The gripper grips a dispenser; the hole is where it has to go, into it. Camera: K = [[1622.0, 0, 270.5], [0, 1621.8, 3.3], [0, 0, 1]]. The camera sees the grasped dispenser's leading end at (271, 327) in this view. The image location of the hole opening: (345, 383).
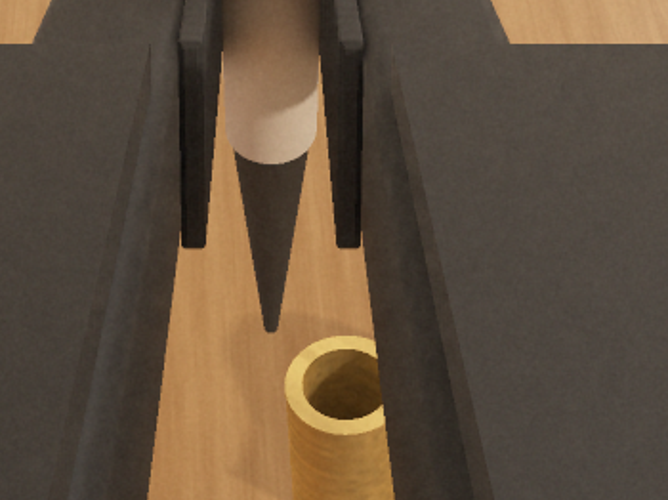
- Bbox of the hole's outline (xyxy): [302, 348, 390, 419]
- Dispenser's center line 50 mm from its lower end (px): (271, 15)
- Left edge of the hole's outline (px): (302, 386)
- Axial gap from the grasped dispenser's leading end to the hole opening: 7.7 mm
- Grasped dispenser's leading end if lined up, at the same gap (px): (344, 337)
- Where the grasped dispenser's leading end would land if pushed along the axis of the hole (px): (274, 373)

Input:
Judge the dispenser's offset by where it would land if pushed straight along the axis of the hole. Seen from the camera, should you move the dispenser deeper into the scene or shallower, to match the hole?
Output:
Shallower

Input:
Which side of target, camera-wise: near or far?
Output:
Far.

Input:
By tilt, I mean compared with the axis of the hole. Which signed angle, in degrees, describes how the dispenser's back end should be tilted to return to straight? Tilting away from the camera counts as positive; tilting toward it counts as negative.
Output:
+9°

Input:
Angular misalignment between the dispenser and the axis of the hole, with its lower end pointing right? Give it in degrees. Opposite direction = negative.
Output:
-3

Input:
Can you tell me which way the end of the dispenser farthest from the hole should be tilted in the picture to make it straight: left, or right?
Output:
Left
